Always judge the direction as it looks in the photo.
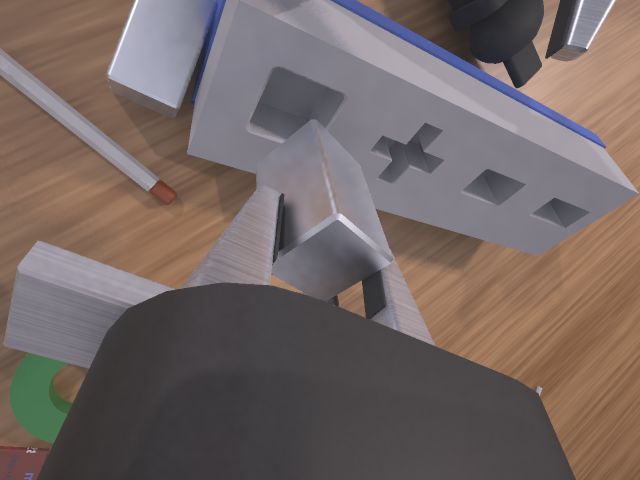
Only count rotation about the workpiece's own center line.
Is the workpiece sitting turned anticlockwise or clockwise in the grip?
clockwise
